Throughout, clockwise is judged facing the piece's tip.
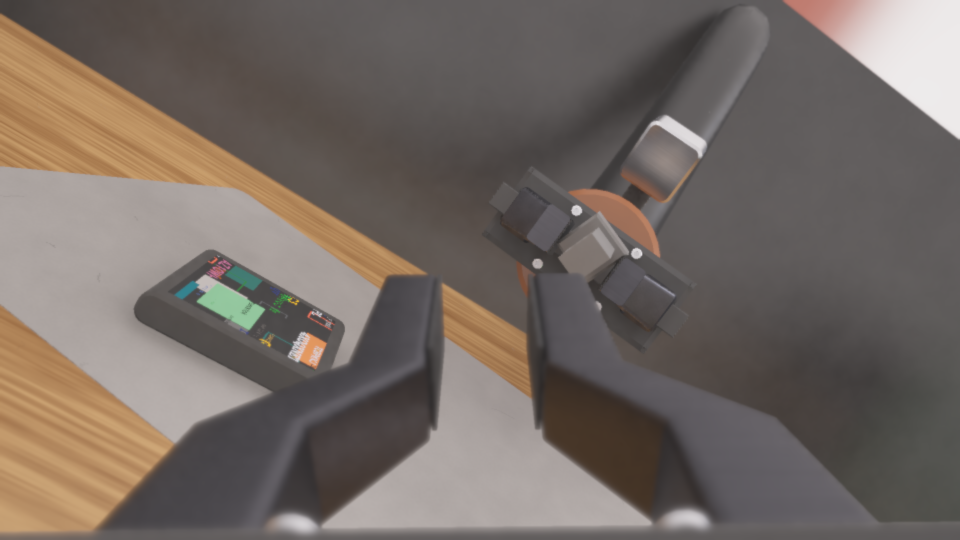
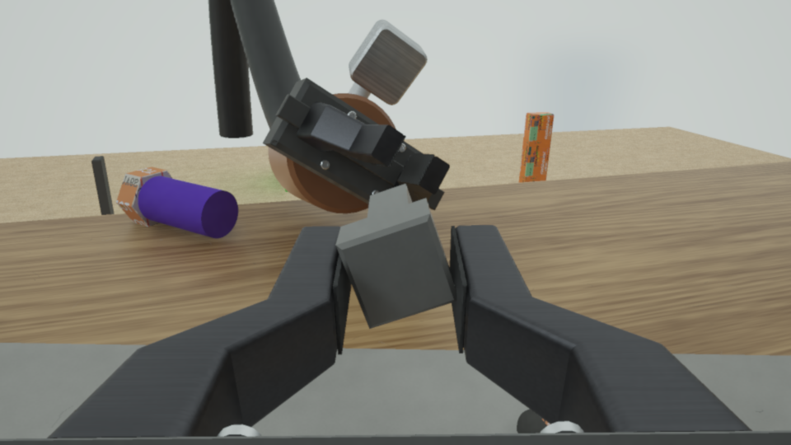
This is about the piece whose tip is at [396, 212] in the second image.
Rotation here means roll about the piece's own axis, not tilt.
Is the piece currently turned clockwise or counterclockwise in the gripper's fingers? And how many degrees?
clockwise, 18°

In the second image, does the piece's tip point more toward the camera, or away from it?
away
